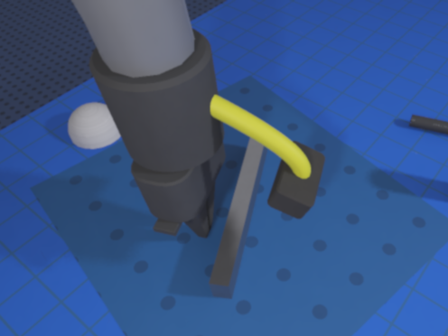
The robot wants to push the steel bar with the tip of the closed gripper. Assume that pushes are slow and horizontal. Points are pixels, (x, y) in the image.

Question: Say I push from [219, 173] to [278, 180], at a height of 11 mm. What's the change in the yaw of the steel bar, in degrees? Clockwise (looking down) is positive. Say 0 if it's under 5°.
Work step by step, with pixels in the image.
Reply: In the image, it goes mostly right.
The center of mass is at [242, 206].
The push's line passes above the center of mass.
Pushing right, above the center of mass, turns it clockwise.
Answer: 27
